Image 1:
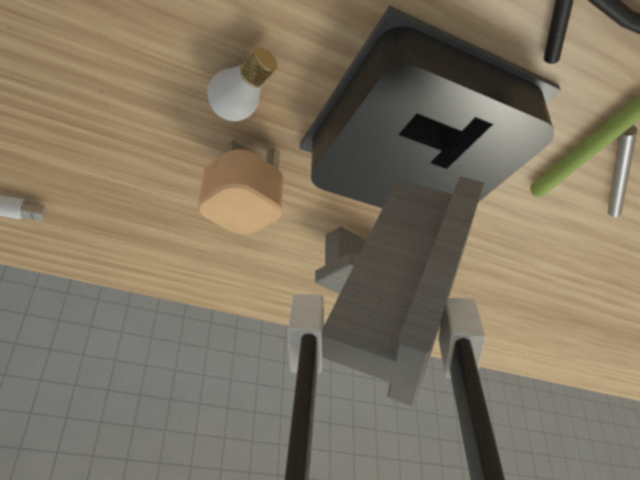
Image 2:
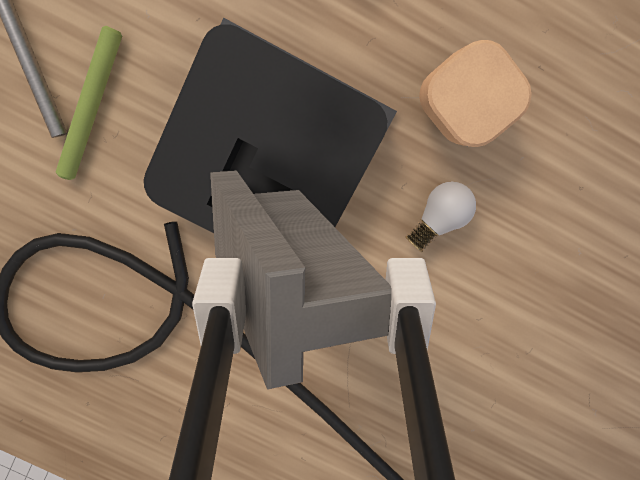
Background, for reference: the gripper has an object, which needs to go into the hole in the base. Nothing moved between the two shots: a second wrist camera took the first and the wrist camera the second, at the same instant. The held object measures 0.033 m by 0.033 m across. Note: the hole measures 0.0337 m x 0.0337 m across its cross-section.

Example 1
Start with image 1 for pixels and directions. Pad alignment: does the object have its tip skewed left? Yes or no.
No

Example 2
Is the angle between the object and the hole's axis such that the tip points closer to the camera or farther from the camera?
Farther

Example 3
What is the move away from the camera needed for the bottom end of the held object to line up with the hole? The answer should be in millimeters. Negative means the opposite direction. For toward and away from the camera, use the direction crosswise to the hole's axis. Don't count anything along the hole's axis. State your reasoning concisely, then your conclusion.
Tip at (434, 202), hole at (438, 136)
Gap along the axis ≈ 38.9 mm
Pushed straight in, it lands at (426, 131)
Its miss has a component of 6.7 px closer to the camera
Scale that way ≈ 1.56 px/mm
Offset = 6.7 / 1.56 = 4.3 mm
Final answer: 4.3

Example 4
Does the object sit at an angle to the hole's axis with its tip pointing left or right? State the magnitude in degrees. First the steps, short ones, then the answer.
Tip at (434, 202)
50 mm back along its center line: (398, 292)
If it were straight, that would be at (448, 315)
The difference has a component of 45.3 px left
At about 2.9 px/mm, that's 45.3 / 2.9 = 15.6 mm
Its rear end leans asin(15.6 / 50) = 18° that way, so its tip points right
Final answer: Right, 18°

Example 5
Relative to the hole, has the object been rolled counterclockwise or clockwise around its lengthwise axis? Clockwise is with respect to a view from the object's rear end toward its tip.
Counterclockwise

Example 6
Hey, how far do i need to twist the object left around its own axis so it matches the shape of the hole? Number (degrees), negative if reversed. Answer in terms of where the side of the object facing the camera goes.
-27
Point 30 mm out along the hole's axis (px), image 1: (446, 189)
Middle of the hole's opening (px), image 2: (255, 188)
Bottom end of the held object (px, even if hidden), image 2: (256, 210)
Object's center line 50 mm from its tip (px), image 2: (295, 269)
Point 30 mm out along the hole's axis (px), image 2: (244, 199)
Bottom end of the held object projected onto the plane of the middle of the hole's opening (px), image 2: (269, 195)
